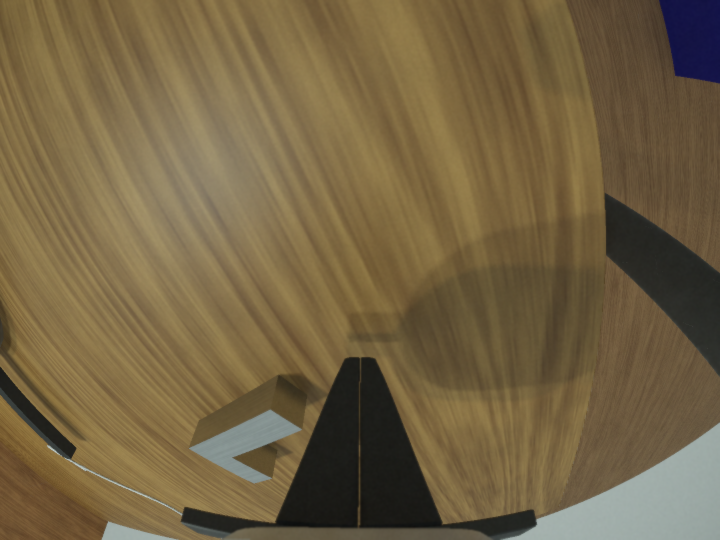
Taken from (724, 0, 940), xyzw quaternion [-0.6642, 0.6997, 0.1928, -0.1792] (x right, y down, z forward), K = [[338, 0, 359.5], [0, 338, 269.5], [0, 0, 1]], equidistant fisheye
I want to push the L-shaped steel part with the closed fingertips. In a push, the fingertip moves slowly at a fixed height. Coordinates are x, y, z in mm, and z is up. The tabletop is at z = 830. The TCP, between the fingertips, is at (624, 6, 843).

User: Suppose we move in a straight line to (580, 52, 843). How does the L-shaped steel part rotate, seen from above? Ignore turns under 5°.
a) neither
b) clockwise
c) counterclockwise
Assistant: a

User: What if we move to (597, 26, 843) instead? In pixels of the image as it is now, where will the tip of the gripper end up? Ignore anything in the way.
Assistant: (320, 401)

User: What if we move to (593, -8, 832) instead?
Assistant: (392, 385)

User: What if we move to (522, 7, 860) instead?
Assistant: (367, 492)
